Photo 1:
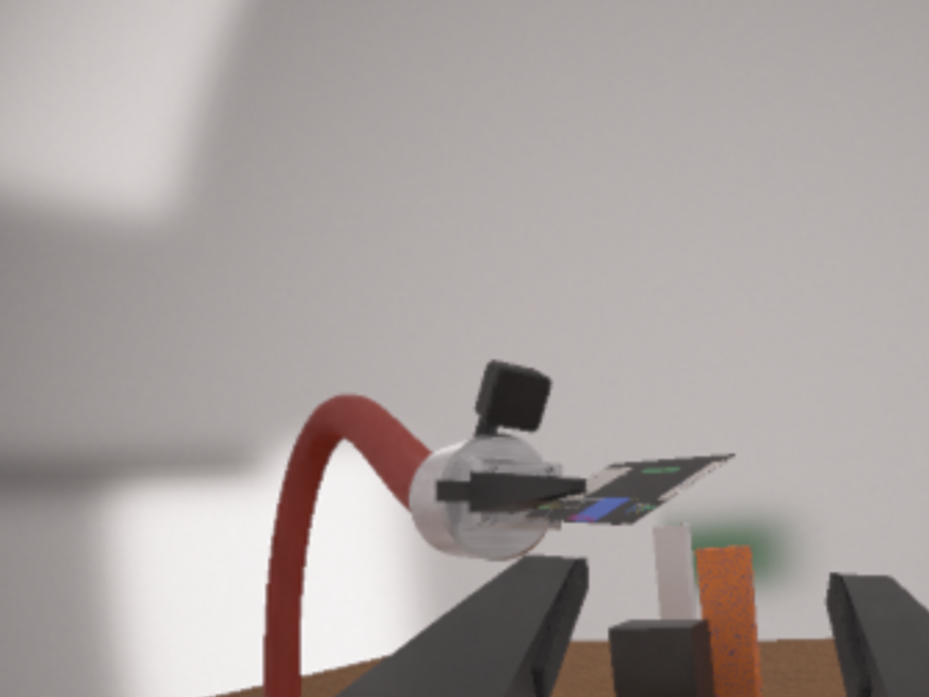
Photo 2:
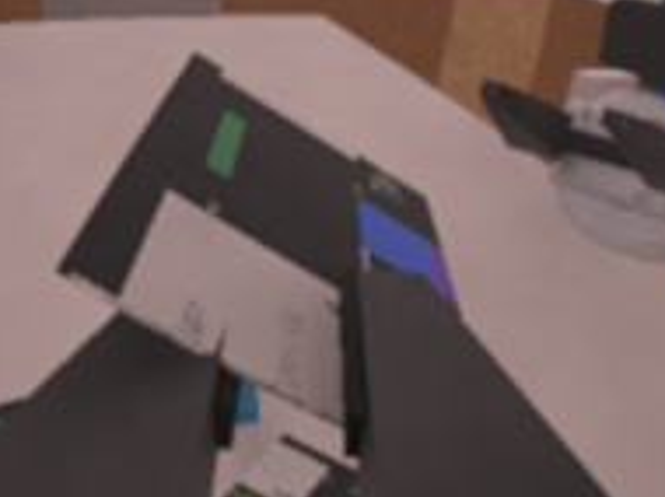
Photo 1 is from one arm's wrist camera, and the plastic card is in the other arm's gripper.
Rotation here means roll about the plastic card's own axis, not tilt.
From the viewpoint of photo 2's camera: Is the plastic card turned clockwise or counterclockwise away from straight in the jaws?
clockwise

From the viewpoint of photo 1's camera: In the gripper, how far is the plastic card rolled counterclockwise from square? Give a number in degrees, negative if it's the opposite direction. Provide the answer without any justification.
30.0

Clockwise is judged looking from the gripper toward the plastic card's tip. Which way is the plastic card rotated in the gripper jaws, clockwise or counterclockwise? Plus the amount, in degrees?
30.0° clockwise
